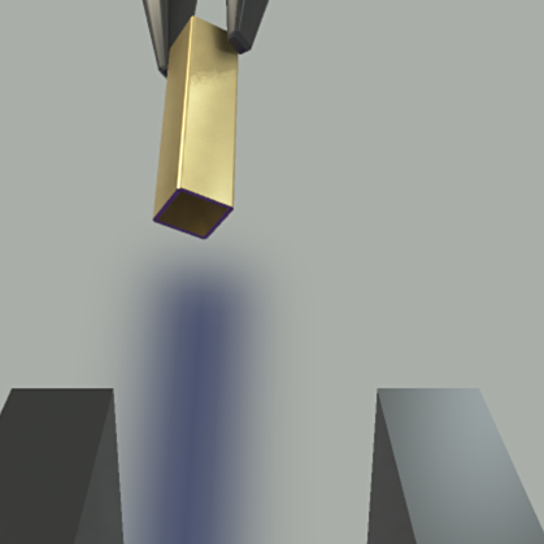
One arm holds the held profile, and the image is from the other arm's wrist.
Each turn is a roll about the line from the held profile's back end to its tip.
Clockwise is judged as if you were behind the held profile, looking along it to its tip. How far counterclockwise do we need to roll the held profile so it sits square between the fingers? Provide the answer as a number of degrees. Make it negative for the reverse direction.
+28
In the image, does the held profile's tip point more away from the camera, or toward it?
toward
